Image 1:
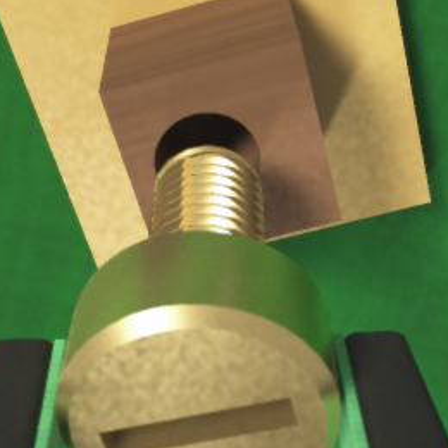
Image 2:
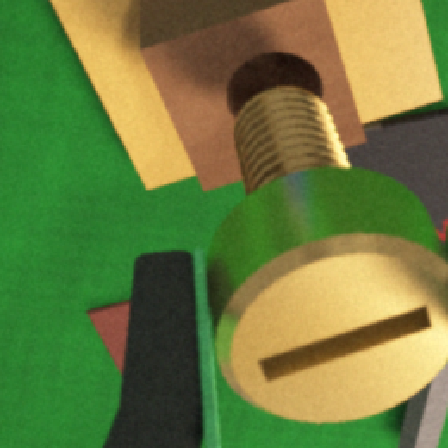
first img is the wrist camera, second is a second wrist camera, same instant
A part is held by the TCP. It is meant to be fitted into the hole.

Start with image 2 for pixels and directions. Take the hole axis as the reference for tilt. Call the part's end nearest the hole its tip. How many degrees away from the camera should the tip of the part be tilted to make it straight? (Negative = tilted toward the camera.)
-3°
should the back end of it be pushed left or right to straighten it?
left
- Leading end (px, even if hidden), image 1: [208, 191]
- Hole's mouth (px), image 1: [207, 162]
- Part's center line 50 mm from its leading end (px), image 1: [200, 374]
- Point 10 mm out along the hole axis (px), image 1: [208, 186]
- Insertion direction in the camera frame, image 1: [-0.02, -0.54, 0.84]
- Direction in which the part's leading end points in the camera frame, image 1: [0.03, -0.59, 0.80]
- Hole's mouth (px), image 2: [274, 94]
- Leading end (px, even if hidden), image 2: [281, 128]
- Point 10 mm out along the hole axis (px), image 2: [280, 121]
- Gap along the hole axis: 12.2 mm
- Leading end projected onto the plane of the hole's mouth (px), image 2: [274, 94]
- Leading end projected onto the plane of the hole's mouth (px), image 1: [207, 162]
